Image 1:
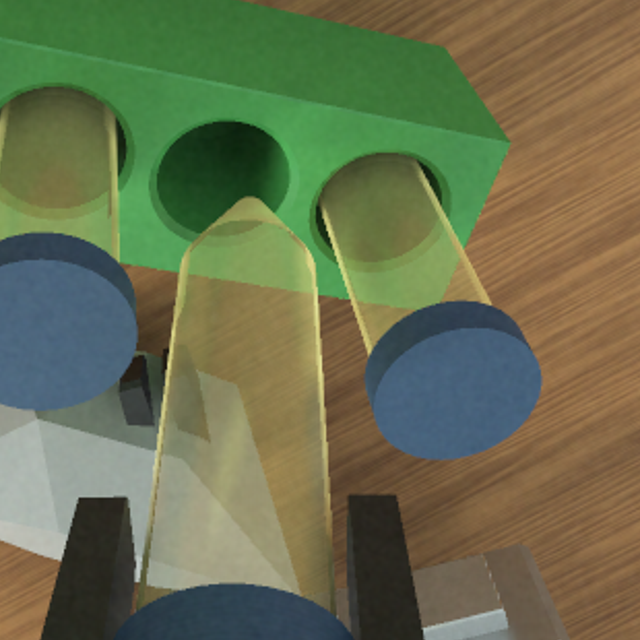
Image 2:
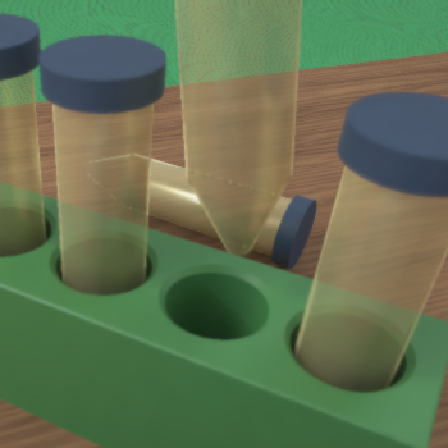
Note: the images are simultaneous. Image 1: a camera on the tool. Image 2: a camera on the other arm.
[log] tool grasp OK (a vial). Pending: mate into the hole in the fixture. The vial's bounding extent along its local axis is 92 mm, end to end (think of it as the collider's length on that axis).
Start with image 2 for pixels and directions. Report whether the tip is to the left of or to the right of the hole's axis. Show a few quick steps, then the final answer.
Tip at (239, 248), hole at (217, 299)
Gap along the axis ≈ 13.4 mm
Pushed straight in, it lands at (231, 294)
Its miss has a component of 13.3 px right
Scale that way ≈ 4.29 px/mm
Offset = 13.3 / 4.29 = 3.1 mm
Final answer: right

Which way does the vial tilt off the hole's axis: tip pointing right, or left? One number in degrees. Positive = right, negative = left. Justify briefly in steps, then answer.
Tip at (239, 248)
30 mm back along its center line: (238, 120)
If it were straight, that would be at (260, 121)
The difference has a component of 21.9 px left
At about 5.27 px/mm, that's 21.9 / 5.27 = 4.2 mm
Its rear end leans asin(4.2 / 30) = 8° that way, so its tip points right
Final answer: +8

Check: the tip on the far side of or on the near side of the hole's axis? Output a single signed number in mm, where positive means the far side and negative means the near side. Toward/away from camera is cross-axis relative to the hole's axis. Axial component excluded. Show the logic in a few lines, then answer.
Image 2: tip at (239, 248), hole at (217, 299)
Image 1: tip at (250, 210), hole at (224, 184)
Let g be the gap along the axis, d the offset away from image 2's camera, and s the offset to the right in image 2
s ≈ 3.1 mm
In image 2 it looks 12.0 mm out along the axis: 0.77 g + 0.64 d - 0.01 s = 12.0
In image 1 it looks 5.1 mm out along the axis: 0.52 g - 0.84 d + 0.12 s = 5.1
Solving: g = 13.4 mm, d = 2.7 mm
Final answer: +2.7
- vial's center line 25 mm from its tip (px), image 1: (247, 300)
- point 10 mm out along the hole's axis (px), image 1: (230, 213)
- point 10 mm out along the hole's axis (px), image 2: (222, 265)
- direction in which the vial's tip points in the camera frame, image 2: [0.13, 0.76, 0.64]
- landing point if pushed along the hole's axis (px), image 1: (241, 170)

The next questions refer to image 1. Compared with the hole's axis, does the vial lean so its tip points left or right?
right
